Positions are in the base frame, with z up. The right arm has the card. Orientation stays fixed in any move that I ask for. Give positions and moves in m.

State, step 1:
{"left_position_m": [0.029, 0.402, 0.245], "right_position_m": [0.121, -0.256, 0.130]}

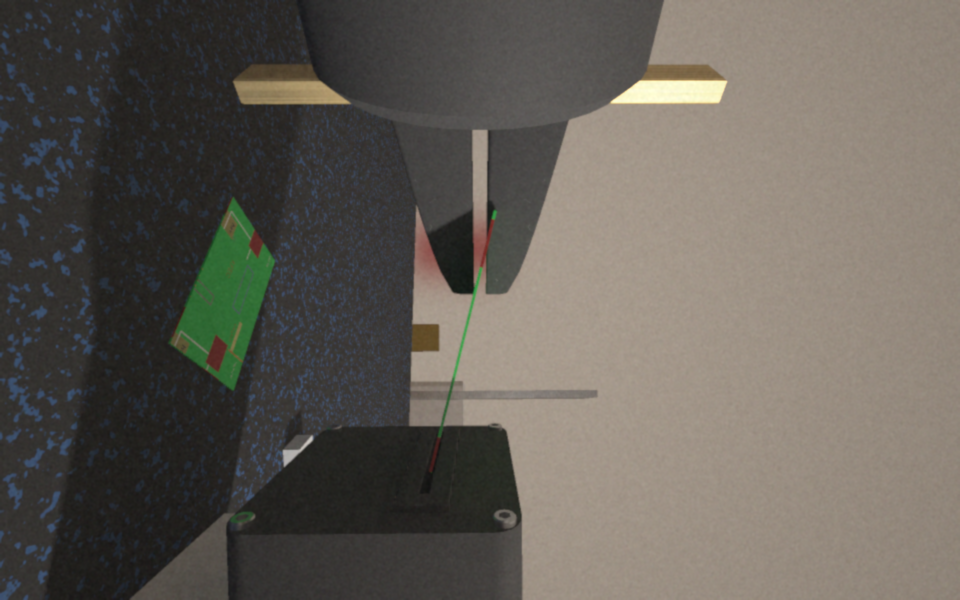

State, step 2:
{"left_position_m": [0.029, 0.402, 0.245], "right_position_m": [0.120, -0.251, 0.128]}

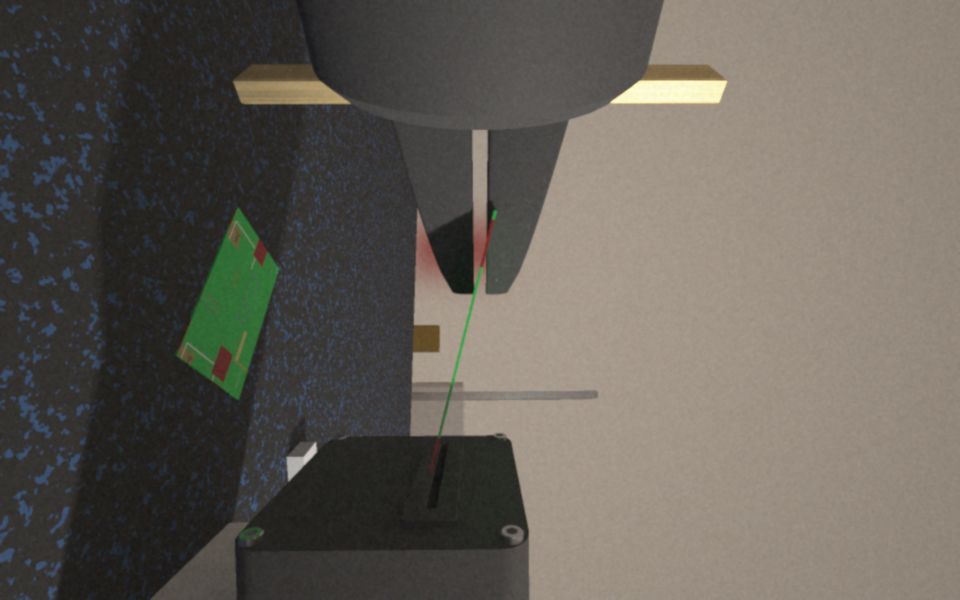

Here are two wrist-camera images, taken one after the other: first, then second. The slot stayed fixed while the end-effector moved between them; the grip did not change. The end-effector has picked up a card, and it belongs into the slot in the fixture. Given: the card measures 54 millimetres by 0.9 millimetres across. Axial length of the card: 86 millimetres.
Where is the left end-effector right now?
[0.029, 0.402, 0.245]
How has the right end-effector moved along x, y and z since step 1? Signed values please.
[-0.001, 0.005, -0.002]
